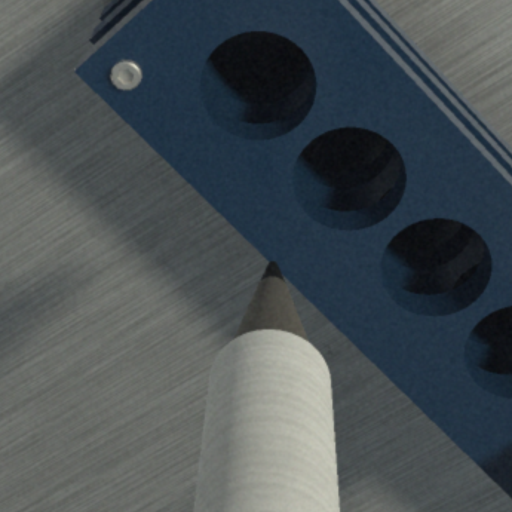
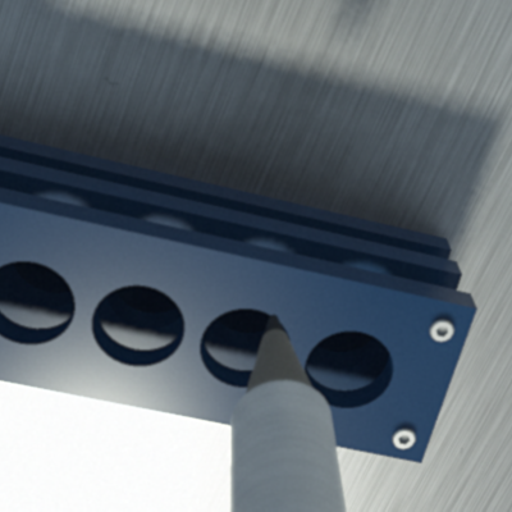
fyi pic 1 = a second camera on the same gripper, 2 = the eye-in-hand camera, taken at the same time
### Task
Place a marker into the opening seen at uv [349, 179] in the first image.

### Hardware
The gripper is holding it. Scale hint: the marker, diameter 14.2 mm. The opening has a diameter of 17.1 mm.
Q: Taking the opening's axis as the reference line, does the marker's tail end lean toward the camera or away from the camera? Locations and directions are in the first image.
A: toward

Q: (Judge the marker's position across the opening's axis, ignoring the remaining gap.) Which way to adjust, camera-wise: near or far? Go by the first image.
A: Near.

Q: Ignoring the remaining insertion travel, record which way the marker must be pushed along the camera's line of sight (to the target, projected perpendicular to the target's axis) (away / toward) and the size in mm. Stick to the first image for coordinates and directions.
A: Toward, 6.7 mm
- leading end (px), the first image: (272, 265)
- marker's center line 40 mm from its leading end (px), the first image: (268, 442)
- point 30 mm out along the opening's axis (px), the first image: (368, 285)
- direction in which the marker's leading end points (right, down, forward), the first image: [0.05, -0.26, 0.96]
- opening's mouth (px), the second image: (245, 348)
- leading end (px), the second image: (273, 318)
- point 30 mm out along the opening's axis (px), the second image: (238, 449)
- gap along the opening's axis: 11.7 mm
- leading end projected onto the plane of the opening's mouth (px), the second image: (273, 286)
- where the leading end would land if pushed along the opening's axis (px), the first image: (272, 226)

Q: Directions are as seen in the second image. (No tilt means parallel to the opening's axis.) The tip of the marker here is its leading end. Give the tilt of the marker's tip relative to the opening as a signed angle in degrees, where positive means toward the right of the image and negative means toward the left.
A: -2.4°

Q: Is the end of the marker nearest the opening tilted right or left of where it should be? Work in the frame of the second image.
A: left
